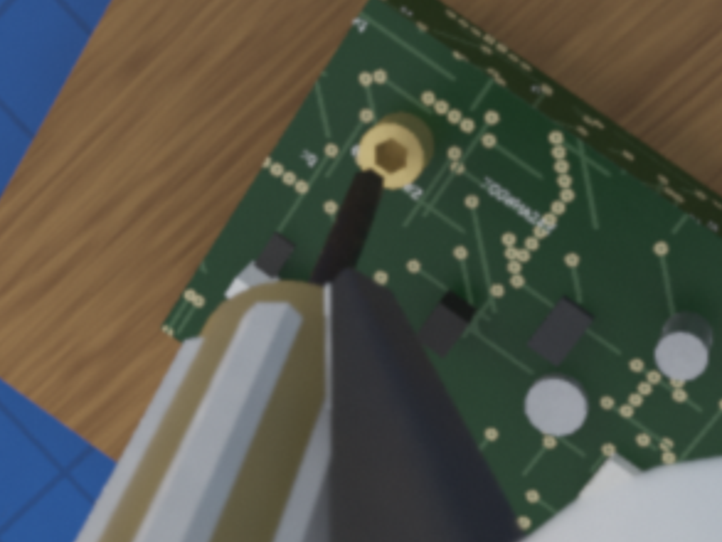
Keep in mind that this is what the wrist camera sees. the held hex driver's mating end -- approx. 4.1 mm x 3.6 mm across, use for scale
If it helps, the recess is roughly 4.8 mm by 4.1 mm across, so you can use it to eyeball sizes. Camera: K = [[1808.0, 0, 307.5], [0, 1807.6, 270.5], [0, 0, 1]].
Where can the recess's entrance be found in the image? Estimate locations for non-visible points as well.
(390, 156)
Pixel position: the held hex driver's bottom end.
(369, 182)
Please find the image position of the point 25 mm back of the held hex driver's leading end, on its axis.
(335, 266)
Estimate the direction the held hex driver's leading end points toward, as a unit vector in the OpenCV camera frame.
[0.17, -0.40, 0.90]
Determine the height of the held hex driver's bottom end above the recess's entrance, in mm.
9.3 mm
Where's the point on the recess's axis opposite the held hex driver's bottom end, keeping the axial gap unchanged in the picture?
(371, 176)
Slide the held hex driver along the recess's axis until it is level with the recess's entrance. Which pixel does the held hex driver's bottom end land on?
(389, 161)
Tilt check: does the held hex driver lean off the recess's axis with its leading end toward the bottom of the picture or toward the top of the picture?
up
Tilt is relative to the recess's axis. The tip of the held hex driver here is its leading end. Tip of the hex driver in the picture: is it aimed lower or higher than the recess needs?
higher
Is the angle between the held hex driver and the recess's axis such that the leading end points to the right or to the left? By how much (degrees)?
left, 7°
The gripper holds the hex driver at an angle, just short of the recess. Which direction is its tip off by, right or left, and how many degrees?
Left, 7 degrees
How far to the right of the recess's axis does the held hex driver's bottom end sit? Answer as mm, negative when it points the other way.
-0.2
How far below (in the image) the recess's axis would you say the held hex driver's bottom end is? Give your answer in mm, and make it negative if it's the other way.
0.7
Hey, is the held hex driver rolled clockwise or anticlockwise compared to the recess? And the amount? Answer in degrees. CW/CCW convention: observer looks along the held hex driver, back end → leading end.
clockwise, 4°
